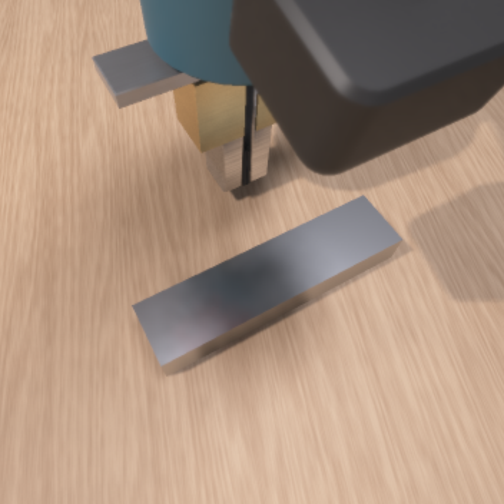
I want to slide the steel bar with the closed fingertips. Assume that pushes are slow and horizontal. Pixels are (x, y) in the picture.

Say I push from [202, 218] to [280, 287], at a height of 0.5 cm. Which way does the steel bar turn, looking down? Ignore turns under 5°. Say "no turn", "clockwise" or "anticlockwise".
no turn
